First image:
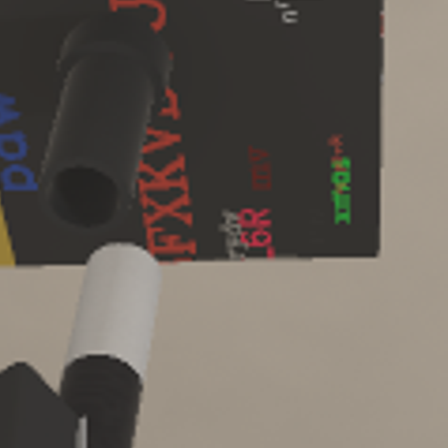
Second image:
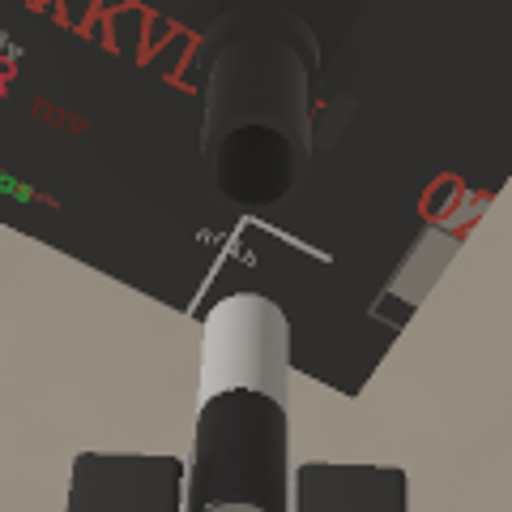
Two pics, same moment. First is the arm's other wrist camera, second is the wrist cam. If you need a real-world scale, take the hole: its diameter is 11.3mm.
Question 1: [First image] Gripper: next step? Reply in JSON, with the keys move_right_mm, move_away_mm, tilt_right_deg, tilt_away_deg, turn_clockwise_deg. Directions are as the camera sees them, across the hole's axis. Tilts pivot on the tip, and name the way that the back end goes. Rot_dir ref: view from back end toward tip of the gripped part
{"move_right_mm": -8.0, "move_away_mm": 7.8, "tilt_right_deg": 0, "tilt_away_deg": 0, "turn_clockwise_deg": 0}
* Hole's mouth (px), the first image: (83, 197)
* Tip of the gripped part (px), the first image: (124, 271)
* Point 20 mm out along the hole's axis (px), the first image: (63, 282)
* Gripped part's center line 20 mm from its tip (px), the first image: (104, 371)
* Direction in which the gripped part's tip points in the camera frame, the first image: [0.15, -0.76, 0.63]
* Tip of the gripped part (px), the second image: (246, 330)
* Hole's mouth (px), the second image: (254, 166)
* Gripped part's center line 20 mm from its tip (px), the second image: (242, 416)
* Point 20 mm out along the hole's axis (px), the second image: (251, 233)
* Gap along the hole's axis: 0.024 m
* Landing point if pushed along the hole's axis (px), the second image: (250, 242)
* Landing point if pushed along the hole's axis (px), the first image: (144, 167)
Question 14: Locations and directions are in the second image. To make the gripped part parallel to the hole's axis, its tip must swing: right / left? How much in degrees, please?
0°
